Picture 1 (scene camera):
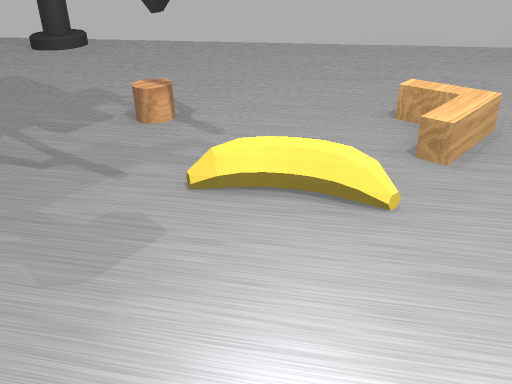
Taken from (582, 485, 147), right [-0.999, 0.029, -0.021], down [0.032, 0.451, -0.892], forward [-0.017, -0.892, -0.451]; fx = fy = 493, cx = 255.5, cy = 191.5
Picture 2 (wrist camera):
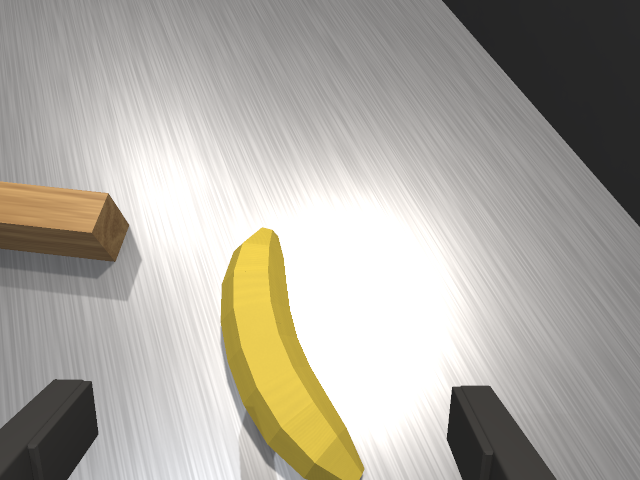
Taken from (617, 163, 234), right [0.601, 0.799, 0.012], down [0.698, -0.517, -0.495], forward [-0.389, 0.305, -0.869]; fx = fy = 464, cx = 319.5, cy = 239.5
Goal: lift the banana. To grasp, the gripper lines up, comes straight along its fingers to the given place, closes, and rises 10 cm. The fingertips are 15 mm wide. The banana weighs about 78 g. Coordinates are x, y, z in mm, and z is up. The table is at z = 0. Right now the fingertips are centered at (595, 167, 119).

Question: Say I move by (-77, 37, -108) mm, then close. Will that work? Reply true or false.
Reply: true

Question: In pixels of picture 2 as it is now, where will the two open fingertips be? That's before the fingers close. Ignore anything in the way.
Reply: (185, 277) and (342, 279)

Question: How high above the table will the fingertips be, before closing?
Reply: 12 mm

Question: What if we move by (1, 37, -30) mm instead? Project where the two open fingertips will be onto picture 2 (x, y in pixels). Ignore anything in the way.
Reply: (246, 354) and (510, 358)

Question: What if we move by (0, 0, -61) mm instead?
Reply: (167, 438) and (404, 442)

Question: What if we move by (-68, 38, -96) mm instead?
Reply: (191, 280) and (358, 282)

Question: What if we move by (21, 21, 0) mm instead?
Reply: (221, 425) and (579, 431)

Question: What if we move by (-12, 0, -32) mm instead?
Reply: (122, 393) and (394, 397)

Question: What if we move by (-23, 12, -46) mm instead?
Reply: (153, 354) and (392, 358)
